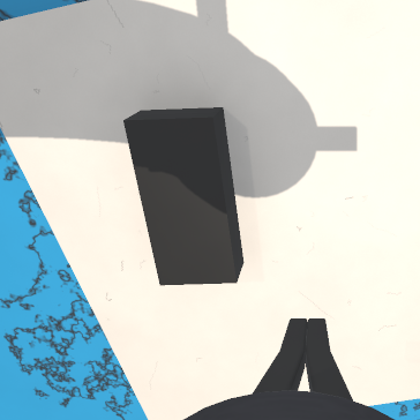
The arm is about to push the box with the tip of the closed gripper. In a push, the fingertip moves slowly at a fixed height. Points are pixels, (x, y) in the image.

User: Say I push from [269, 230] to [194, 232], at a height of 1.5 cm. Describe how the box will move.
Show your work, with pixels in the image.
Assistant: In the image, it goes mostly left.
The center of mass is at [190, 199].
The push's line passes below the center of mass.
Pushing left, below the center of mass, turns it clockwise.
Answer: It slides, and turns clockwise by about 30° (seen from above).
